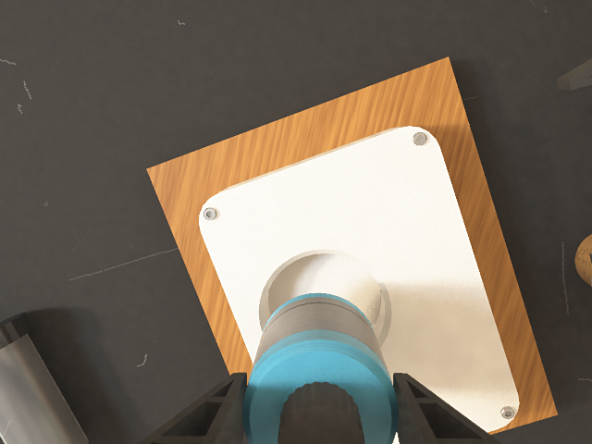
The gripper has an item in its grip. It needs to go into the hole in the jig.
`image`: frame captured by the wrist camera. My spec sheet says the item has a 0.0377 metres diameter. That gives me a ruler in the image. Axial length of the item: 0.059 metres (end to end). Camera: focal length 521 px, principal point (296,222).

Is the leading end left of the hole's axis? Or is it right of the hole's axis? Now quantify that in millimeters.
left, 2.4 mm
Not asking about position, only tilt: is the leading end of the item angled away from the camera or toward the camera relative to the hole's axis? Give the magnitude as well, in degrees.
away, 3°
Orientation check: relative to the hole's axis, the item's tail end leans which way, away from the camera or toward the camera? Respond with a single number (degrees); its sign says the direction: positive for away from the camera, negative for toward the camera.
-3
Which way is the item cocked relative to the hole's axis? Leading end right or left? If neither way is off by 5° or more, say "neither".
neither
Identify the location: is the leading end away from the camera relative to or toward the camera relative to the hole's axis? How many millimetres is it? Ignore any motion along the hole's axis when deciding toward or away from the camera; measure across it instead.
away, 6.4 mm
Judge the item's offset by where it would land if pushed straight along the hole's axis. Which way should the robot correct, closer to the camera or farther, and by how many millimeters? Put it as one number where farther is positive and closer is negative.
-6.4 mm
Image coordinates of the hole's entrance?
(324,313)
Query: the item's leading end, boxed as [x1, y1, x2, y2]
[266, 297, 369, 396]
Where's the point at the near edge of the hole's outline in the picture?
(324,254)
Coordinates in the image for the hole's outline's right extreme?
(385,313)
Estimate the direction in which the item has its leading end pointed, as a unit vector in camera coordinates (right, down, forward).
[0.03, -0.12, 0.99]
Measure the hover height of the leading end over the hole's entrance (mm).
14.0 mm
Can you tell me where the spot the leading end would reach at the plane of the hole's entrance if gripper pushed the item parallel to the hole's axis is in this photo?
(318,331)
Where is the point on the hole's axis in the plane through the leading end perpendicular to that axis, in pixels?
(325,328)
